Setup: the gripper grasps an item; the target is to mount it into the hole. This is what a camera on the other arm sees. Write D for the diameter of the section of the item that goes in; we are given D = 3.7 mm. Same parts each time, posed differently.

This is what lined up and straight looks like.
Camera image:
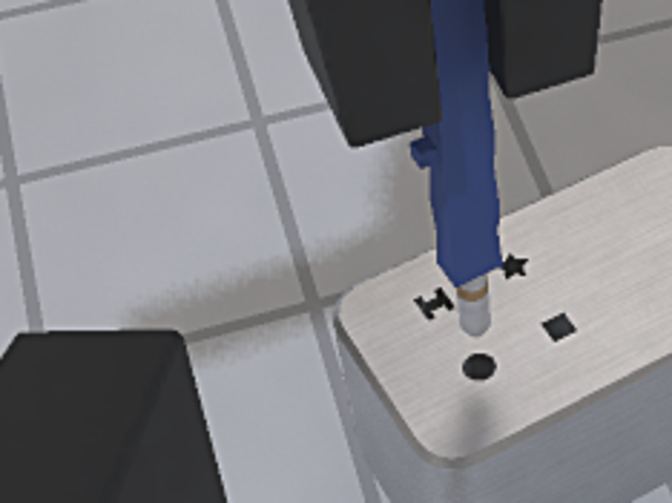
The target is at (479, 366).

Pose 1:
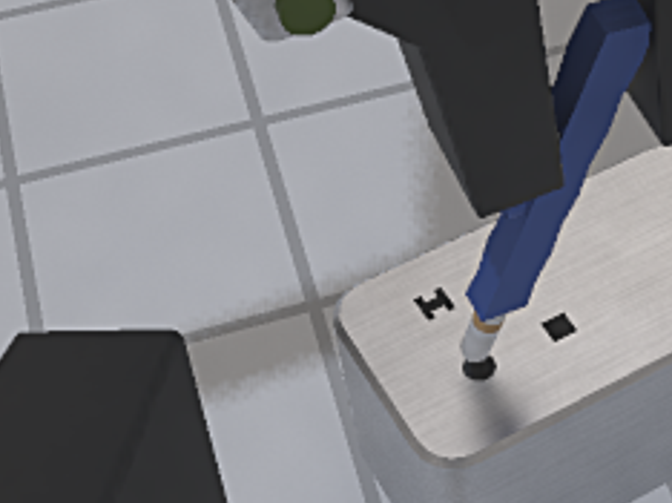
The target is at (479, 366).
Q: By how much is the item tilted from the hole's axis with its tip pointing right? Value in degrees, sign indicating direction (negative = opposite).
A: -16

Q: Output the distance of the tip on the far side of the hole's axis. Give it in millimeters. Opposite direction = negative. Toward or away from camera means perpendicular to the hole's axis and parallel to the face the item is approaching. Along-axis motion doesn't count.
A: 1.4
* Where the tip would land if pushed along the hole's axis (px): (471, 358)
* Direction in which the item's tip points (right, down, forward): [-0.27, 0.55, 0.79]

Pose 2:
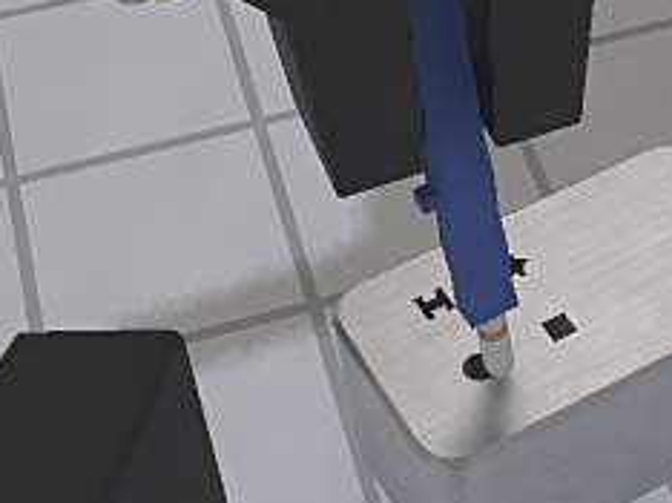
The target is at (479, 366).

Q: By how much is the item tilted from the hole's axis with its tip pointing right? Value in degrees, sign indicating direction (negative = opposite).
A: 5

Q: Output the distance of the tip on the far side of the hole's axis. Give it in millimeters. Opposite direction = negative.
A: -1.5
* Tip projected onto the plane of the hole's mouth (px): (501, 375)
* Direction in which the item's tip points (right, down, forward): [0.10, 0.64, 0.77]

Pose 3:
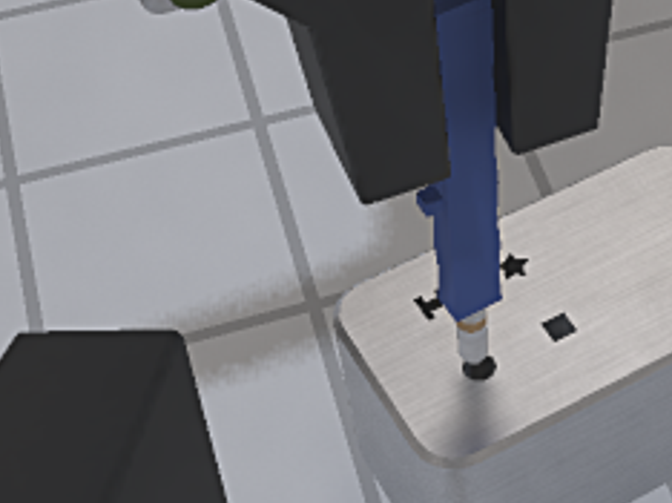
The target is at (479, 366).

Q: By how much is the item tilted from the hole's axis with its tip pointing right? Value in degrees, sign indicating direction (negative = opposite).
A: -1

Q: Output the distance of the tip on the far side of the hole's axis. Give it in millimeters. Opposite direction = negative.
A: 1.0
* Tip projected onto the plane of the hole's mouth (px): (474, 360)
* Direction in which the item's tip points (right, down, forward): [-0.02, 0.57, 0.82]

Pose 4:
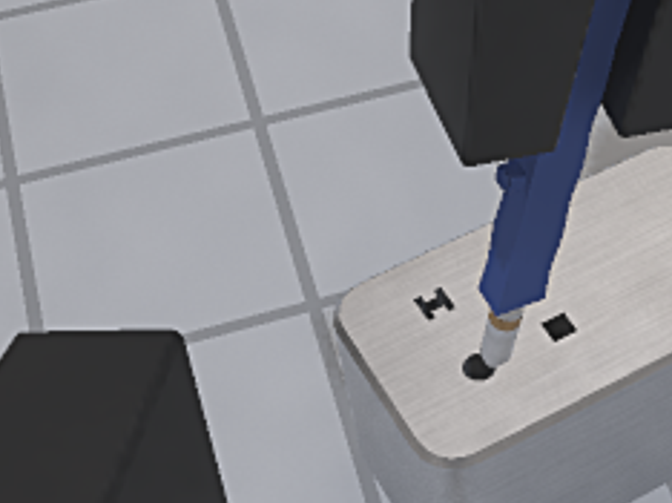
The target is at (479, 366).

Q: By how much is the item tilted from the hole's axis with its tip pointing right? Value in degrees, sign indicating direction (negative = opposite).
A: -11

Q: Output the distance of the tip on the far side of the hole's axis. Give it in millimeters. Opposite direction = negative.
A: -6.1
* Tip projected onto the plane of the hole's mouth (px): (497, 407)
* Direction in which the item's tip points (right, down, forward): [-0.19, 0.61, 0.77]
